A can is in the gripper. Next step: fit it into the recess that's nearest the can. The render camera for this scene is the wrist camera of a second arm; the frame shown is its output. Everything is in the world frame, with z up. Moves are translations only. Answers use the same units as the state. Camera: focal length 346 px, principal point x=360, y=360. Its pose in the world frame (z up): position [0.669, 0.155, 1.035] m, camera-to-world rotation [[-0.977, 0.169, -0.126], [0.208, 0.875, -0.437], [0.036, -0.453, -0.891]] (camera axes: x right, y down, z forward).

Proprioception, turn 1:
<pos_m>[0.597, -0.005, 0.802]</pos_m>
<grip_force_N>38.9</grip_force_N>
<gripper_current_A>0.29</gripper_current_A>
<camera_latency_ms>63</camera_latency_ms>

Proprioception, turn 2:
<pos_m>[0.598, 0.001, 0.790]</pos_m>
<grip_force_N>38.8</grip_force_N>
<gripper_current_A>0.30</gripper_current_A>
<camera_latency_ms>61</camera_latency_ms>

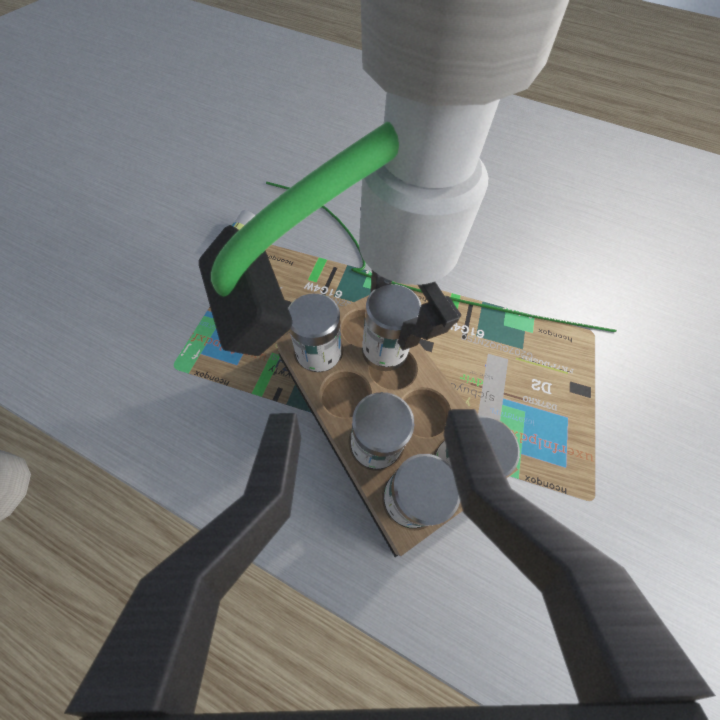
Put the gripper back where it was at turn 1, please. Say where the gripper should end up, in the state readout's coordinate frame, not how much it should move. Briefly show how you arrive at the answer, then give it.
Now at [0.598, 0.001, 0.790]
Move by [-0.001, -0.006, 0.012]
x: 0.598 - 0.001 = 0.597
y: 0.001 - 0.006 = -0.005
z: 0.790 + 0.012 = 0.802
Answer: [0.597, -0.005, 0.802]
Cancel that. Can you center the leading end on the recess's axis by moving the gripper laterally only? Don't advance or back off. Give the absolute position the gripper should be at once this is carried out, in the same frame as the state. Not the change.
[0.594, 0.019, 0.790]
